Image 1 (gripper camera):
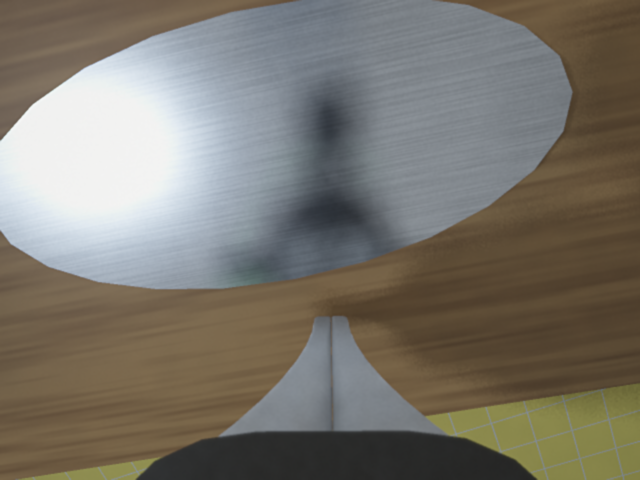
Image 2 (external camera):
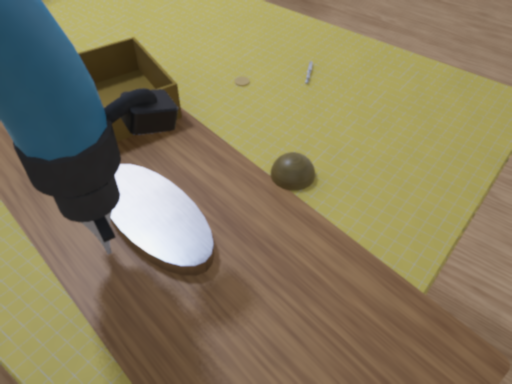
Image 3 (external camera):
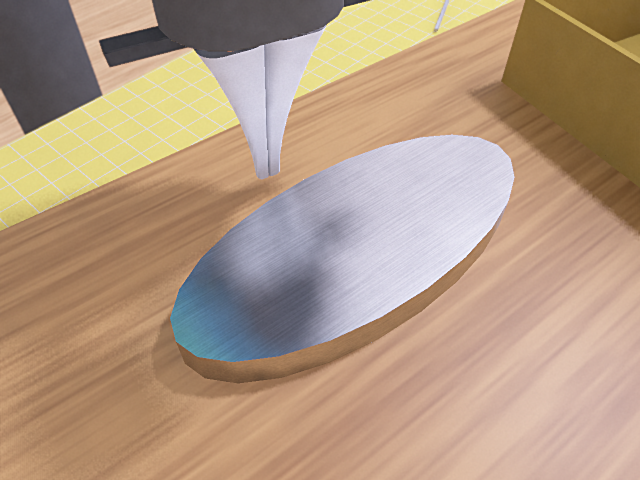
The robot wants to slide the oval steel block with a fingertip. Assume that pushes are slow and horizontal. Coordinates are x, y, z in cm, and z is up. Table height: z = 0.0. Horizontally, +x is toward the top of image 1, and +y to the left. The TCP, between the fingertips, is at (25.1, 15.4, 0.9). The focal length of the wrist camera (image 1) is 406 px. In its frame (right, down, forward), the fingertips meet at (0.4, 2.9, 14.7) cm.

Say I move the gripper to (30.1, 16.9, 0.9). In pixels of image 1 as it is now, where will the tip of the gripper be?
(285, 182)

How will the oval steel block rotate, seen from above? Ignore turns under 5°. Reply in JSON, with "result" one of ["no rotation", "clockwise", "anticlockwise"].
{"result": "no rotation"}
